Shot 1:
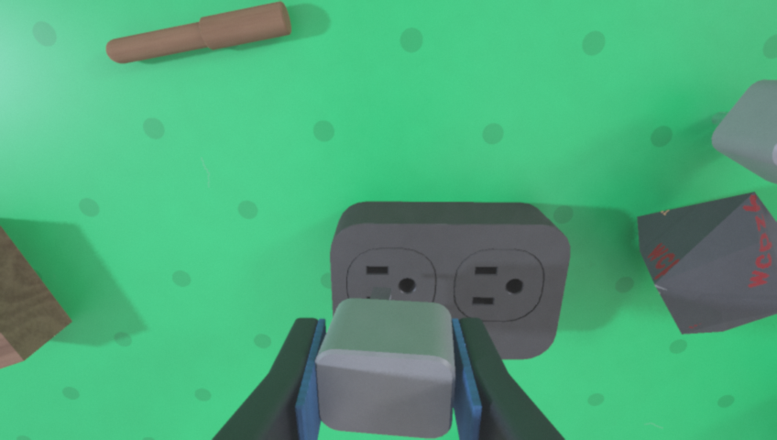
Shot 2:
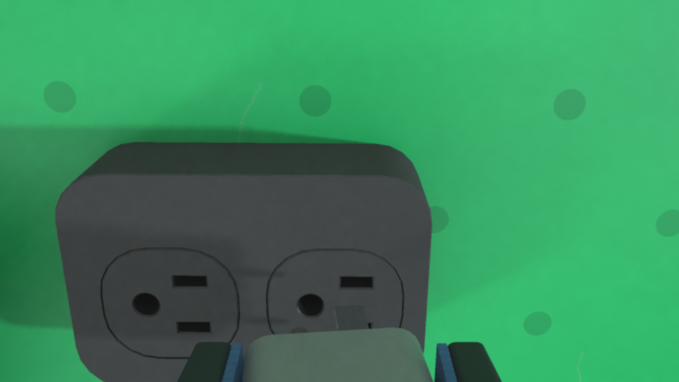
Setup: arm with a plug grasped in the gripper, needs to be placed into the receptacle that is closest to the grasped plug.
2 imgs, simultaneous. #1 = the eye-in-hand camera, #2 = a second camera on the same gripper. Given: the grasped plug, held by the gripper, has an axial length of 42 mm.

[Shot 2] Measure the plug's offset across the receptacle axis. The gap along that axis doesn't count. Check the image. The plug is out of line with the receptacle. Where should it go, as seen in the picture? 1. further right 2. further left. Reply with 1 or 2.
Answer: 1
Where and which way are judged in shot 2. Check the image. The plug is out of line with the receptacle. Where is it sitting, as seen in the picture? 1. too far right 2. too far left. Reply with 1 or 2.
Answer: 2
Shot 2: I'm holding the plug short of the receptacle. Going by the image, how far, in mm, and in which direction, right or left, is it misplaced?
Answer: 2 mm, left
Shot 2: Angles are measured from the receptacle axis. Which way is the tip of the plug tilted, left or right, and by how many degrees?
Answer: Left, 6 degrees
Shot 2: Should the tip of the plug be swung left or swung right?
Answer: It should be swung right.
